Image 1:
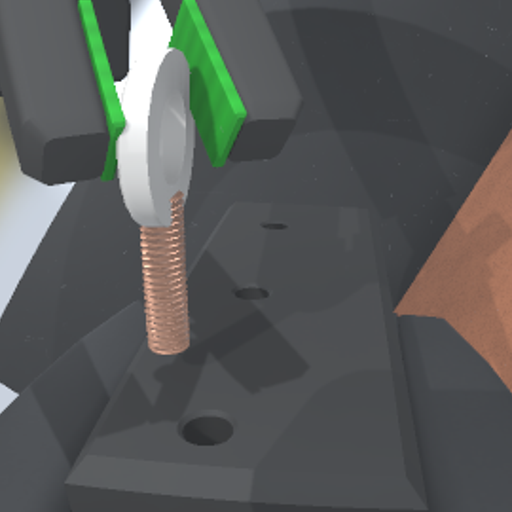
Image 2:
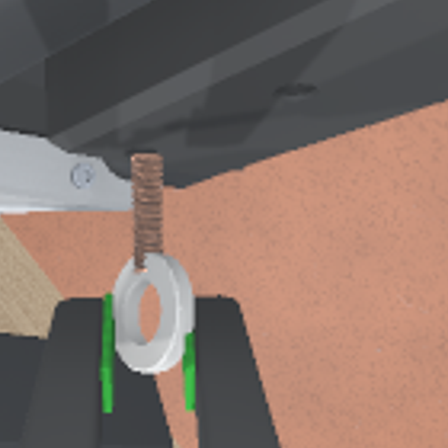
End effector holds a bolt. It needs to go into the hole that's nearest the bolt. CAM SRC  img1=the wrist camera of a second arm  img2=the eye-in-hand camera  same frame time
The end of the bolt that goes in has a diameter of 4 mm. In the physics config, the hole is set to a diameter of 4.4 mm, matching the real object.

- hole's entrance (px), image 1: (207, 426)
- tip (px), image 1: (169, 345)
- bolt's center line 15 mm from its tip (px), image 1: (160, 186)
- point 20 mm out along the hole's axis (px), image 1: (197, 187)
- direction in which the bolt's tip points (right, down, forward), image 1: [-0.08, 0.88, 0.47]
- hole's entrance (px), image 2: (142, 153)
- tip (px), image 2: (146, 157)
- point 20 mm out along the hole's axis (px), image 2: (144, 302)
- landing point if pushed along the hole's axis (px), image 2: (146, 132)
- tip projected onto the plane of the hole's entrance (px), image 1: (171, 373)

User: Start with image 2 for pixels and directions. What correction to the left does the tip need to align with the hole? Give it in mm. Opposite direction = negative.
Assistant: +0.6

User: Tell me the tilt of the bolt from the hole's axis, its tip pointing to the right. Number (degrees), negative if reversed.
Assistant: 0

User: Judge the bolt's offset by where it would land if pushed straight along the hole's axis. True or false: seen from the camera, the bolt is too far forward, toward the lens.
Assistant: True

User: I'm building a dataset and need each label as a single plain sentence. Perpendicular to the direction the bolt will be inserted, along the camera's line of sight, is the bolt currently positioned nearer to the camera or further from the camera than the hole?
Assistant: It is positioned nearer to the camera.

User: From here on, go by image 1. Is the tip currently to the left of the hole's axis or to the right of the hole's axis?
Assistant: left

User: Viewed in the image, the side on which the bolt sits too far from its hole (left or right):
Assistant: Left
